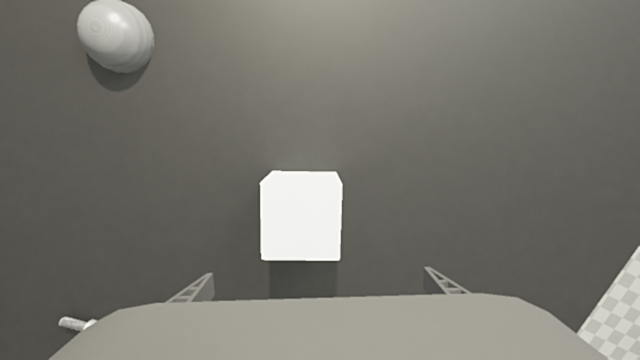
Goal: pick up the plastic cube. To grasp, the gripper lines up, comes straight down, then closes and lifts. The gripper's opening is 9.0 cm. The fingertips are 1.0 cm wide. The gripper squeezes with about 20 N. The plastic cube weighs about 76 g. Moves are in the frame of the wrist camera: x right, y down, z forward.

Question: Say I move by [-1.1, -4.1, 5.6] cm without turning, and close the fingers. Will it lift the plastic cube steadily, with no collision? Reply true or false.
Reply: true

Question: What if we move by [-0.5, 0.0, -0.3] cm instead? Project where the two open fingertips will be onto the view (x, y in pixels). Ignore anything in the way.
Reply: [199, 286] and [414, 279]

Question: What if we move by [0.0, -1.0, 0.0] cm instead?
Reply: [213, 260] and [423, 254]

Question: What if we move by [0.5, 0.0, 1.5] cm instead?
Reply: [236, 272] and [423, 267]

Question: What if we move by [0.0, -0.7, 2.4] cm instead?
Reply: [230, 253] and [406, 248]

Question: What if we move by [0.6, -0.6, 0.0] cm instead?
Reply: [227, 270] and [436, 264]

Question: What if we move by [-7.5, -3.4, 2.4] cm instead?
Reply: [84, 200] and [260, 196]

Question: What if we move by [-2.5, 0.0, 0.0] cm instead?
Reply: [155, 283] and [365, 277]
